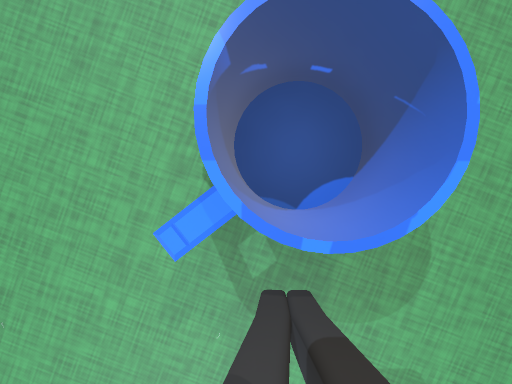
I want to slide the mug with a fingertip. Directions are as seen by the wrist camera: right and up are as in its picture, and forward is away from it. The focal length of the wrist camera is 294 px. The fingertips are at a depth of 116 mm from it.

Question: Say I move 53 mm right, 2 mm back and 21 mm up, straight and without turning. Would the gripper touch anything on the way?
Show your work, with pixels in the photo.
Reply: Path of the gripper's tip: (286, 307) to (423, 254)
Height above the table: 55 mm to 55 mm
Nothing is in the way.
Answer: No.
